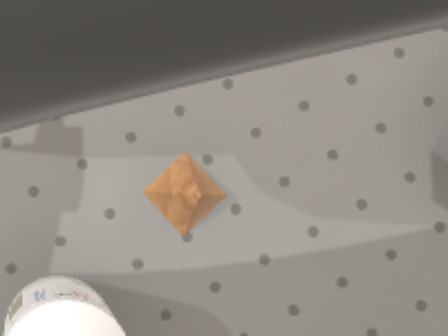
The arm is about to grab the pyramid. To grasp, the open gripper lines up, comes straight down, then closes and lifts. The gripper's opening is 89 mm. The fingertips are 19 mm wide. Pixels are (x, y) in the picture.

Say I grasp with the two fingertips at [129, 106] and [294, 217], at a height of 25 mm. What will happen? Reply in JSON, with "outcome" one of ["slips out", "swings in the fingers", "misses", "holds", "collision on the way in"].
{"outcome": "misses"}
